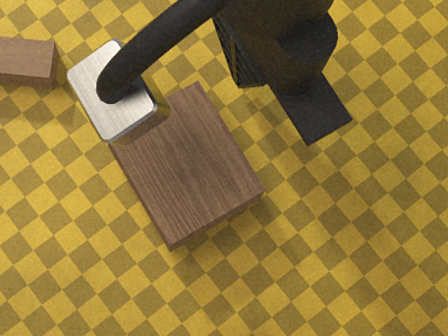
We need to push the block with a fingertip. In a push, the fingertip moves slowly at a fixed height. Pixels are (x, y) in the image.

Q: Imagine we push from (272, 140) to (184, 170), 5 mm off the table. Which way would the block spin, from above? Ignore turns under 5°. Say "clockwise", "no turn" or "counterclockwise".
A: no turn
